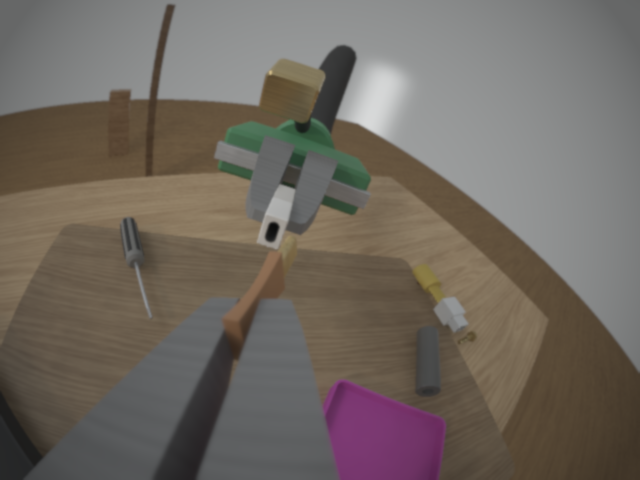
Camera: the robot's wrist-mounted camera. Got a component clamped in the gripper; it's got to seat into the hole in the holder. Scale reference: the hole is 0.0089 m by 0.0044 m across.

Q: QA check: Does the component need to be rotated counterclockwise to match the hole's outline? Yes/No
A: No

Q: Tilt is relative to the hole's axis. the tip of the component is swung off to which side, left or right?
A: right

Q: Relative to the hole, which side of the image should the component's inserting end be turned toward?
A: Left

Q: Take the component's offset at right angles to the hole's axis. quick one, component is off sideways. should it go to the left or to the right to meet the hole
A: to the left

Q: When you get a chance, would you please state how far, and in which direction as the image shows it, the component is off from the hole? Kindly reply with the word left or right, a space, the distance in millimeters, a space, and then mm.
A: right 7.9 mm
